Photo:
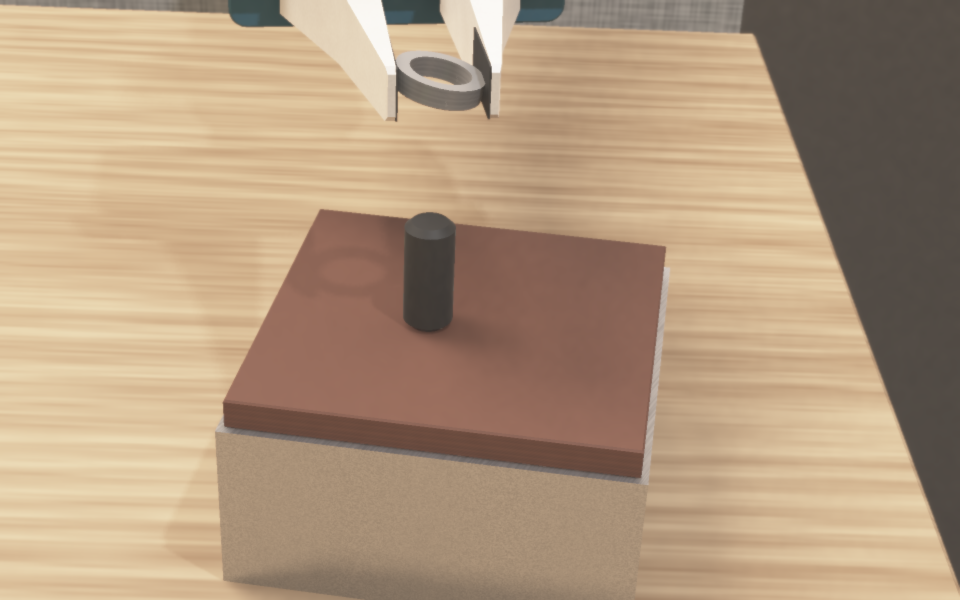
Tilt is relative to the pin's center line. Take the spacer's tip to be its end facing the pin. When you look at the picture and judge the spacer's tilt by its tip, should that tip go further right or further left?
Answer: The tip should go further right.

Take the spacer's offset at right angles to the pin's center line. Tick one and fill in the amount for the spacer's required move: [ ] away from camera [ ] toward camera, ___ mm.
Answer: Away from camera, 3 mm

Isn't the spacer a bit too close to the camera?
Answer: Yes
